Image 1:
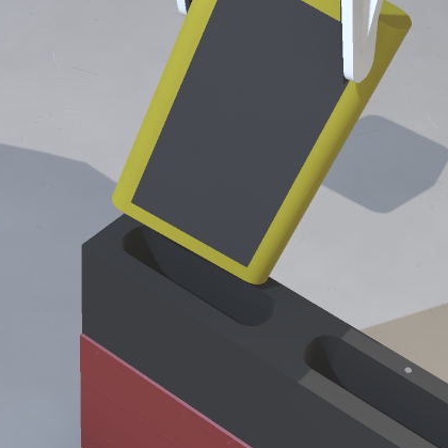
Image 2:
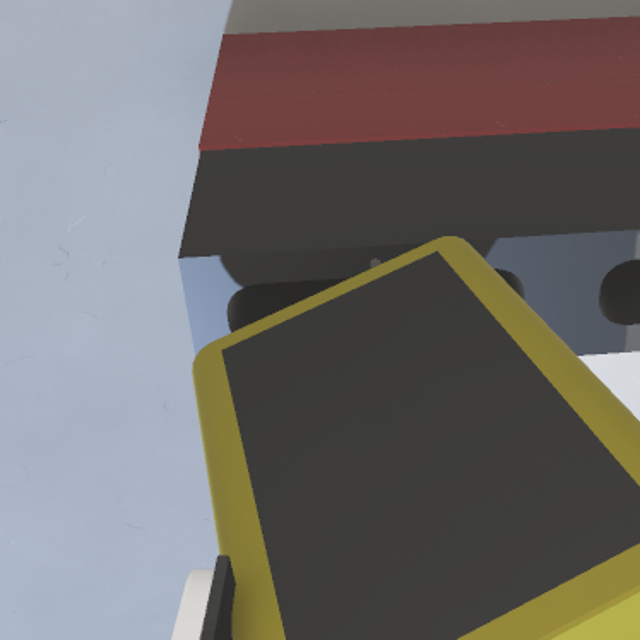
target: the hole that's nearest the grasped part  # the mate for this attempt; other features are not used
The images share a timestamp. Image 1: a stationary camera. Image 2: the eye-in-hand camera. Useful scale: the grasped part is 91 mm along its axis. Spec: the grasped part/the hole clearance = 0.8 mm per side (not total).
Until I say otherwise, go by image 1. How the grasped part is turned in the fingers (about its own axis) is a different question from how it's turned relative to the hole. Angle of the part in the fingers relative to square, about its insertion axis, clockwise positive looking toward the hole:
-20°

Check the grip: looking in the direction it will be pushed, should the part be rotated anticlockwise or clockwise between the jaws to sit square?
It should be rotated clockwise between the jaws.

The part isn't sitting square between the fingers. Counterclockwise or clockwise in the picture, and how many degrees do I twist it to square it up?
Clockwise, 20°

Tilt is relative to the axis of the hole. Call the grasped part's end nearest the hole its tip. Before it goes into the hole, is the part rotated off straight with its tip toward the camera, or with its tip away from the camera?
It's rotated with its tip toward the camera.

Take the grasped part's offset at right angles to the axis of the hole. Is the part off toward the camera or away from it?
away

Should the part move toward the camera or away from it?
toward

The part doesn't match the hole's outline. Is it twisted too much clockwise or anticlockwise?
anticlockwise

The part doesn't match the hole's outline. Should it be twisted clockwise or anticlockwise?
clockwise

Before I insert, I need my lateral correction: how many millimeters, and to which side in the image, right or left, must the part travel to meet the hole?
3 mm, right

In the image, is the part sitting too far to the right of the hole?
No

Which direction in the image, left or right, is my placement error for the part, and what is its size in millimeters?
Left, 3 mm

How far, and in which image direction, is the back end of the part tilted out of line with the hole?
17° to the right
